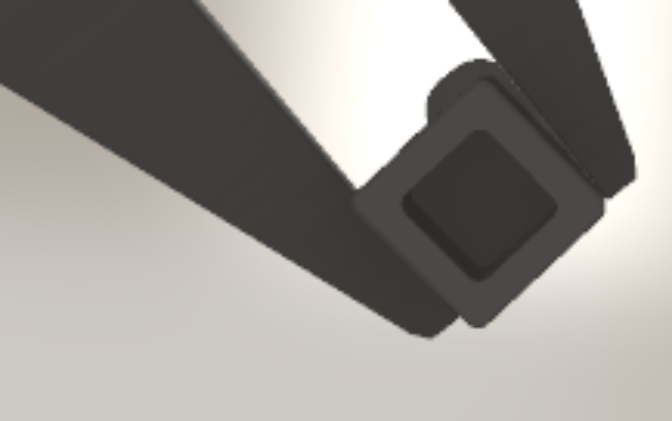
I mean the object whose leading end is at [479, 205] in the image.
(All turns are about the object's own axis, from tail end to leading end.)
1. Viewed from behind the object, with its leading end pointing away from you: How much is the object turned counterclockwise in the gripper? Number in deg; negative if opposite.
-5
